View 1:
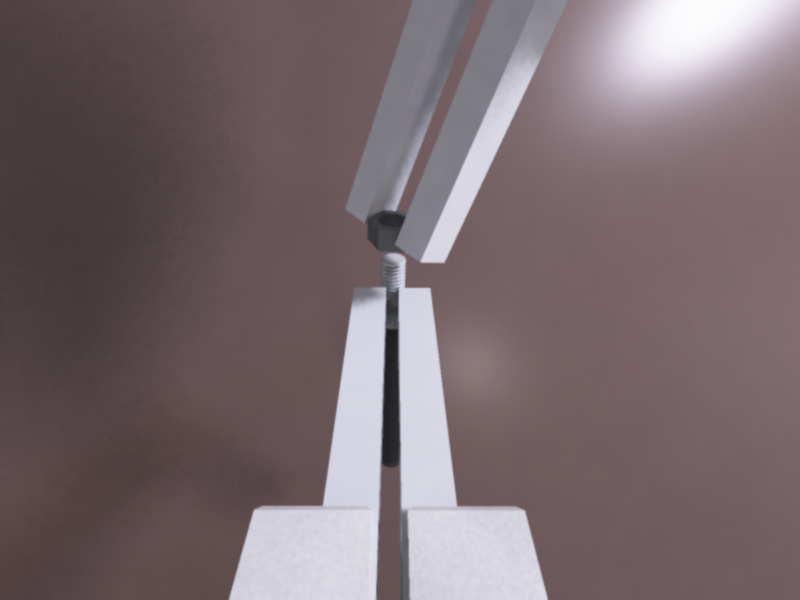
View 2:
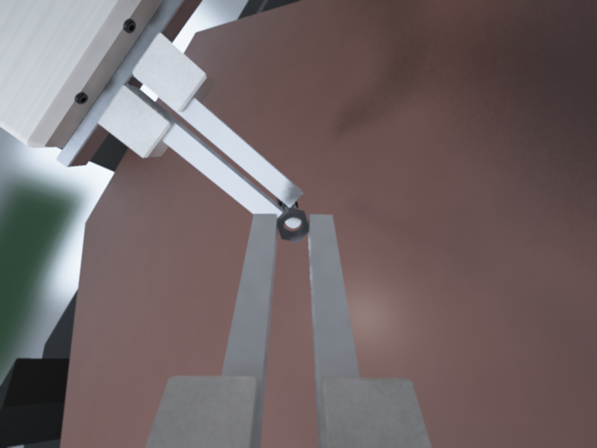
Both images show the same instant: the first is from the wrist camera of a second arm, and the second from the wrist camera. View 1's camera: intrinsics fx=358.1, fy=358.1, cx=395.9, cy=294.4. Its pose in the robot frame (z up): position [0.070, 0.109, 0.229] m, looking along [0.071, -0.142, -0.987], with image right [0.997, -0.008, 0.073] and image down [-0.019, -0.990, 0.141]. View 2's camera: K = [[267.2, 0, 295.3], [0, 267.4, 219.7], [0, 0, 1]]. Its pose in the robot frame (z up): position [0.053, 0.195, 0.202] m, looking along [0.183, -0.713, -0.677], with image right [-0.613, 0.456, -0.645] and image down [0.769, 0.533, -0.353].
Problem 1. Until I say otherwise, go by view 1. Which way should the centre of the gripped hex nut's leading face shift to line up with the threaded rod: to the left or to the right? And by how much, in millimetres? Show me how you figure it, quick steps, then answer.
Leading end at (392, 241), threaded rod at (393, 258)
Gap along the axis ≈ 7.1 mm
Pushed straight on, it lands at (392, 262)
Its miss has a component of 1.1 px to the left
Scale that way ≈ 3.22 px/mm
Offset = 1.1 / 3.22 = 0.3 mm
=> right, 0.3 mm

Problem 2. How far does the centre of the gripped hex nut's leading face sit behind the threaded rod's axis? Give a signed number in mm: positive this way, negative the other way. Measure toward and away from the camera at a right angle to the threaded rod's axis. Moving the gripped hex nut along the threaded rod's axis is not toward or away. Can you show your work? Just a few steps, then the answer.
View 1: leading end at (392, 241), threaded rod at (393, 258)
View 2: leading end at (292, 222), threaded rod at (293, 220)
Let g be the gap along the axis, d the offset away from view 1's camera, and s the offset to the right in view 1
s ≈ -0.4 mm
In view 1 it looks 5.2 mm out along the axis: 0.87 g + 0.49 d = 5.2
In view 2 it looks 0.6 mm out along the axis: 0.32 g + 0.82 d + 0.47 s = 0.6
Solving: g = 7.0 mm, d = -1.8 mm
=> -1.8

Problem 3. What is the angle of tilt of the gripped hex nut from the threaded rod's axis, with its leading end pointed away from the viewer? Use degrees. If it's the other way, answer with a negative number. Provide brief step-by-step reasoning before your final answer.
If it were straight, the gripped hex nut would be seen about 63° from end-on
It's seen about 61° from end-on
Its back end leans 63 - 61 = 2° toward the viewer, so its leading end points away from the viewer
=> +2

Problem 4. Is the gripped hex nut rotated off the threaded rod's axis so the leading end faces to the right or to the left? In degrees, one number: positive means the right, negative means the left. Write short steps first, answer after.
Leading end at (392, 241)
10 mm back along its center line: (393, 209)
If it were straight, that would be at (392, 209)
The difference has a component of 1.2 px to the right
At about 3.56 px/mm, that's 1.2 / 3.56 = 0.3 mm
Its back end leans asin(0.3 / 10) = 2° that way, so its leading end points to the left
=> -2
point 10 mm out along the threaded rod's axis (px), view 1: (393, 229)
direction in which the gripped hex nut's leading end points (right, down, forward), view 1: [-0.05, 0.79, 0.61]
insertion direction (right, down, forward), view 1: [-0.02, 0.82, 0.58]
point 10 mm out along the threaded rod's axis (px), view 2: (296, 227)
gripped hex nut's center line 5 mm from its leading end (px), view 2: (293, 225)
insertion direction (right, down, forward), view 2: [-0.12, -0.30, 0.95]
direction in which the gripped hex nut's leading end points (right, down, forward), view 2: [-0.06, -0.30, 0.95]
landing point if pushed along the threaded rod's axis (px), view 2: (291, 217)

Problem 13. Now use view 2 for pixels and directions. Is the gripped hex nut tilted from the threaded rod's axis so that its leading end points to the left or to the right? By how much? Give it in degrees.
right, 3°

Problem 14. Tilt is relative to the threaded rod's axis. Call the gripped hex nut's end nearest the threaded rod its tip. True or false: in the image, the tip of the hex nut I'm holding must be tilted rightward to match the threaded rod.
False
